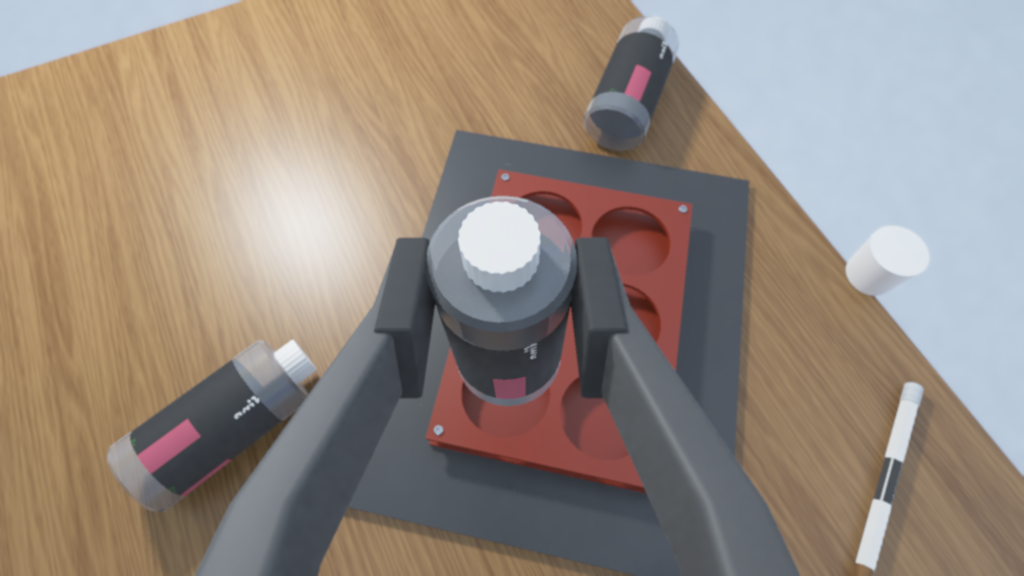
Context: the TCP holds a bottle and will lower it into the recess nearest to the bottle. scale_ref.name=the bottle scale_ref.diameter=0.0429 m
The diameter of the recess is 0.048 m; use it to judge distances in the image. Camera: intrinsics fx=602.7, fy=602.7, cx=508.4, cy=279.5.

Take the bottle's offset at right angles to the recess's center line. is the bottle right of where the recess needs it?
yes
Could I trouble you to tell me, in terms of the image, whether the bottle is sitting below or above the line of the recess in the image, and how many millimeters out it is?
Below, 5.9 mm
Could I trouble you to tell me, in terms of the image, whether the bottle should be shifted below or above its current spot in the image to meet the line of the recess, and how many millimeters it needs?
Above, 5.9 mm
